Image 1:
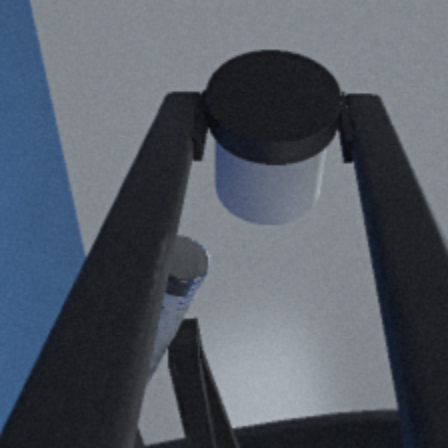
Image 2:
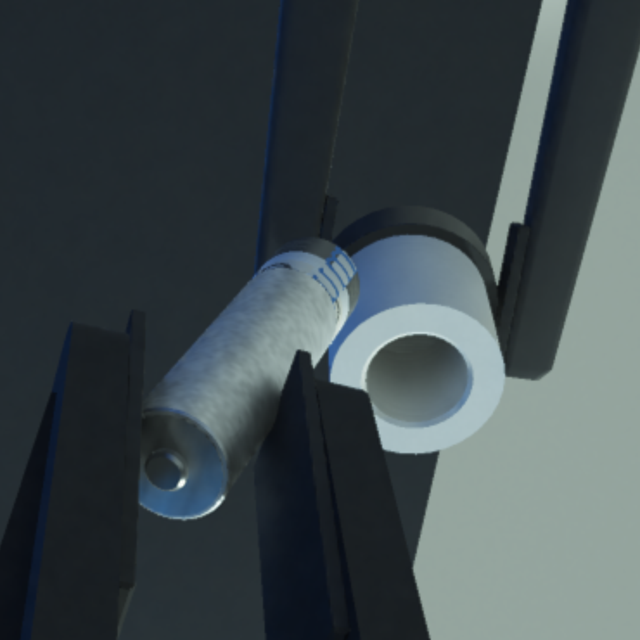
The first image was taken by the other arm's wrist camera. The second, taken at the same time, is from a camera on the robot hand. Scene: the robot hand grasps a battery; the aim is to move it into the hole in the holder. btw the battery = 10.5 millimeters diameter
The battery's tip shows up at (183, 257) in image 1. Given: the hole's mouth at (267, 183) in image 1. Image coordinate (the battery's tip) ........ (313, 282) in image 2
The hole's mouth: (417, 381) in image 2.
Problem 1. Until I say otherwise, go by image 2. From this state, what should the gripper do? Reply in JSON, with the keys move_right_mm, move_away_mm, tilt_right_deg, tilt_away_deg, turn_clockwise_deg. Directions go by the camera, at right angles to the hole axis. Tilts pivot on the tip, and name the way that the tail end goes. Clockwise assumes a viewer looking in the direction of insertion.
{"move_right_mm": 10.5, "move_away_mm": 17.5, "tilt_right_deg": 16, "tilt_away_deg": 8, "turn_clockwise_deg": 0}
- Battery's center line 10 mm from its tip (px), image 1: (169, 286)
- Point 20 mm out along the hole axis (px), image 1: (263, 243)
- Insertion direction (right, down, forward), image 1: [0.05, -0.70, -0.71]
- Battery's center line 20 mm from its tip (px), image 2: (257, 354)
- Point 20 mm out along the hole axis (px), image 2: (430, 476)
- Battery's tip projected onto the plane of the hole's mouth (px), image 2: (312, 256)
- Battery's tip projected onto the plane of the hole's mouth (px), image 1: (182, 237)
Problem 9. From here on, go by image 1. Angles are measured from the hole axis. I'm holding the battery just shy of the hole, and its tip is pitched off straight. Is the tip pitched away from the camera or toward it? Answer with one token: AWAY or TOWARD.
AWAY
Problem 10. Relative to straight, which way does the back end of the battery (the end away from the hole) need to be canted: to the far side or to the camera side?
Far side
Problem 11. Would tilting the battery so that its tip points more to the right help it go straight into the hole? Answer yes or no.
no
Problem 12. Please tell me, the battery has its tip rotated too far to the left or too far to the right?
Too far to the right.
